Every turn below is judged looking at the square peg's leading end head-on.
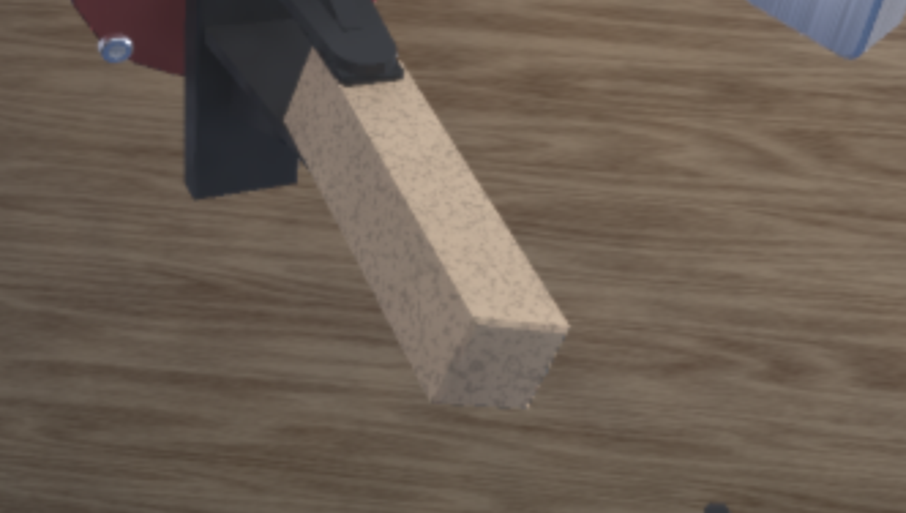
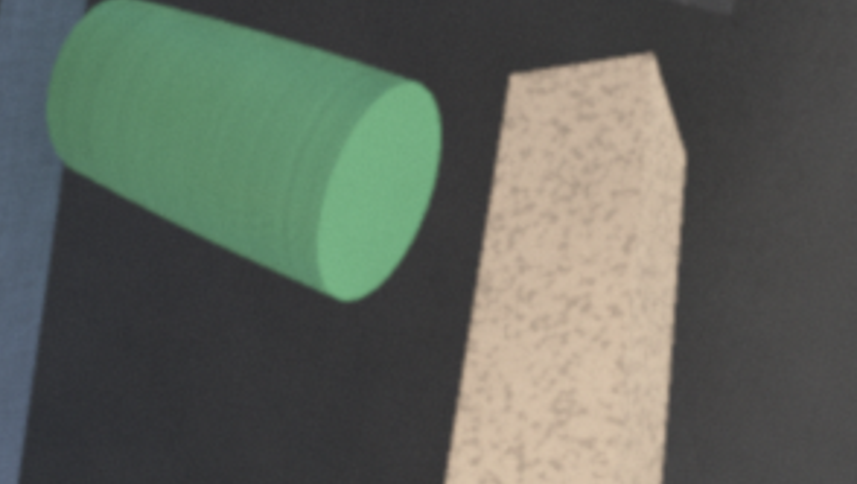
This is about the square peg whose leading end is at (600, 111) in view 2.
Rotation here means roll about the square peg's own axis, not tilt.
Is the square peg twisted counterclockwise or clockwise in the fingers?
Clockwise
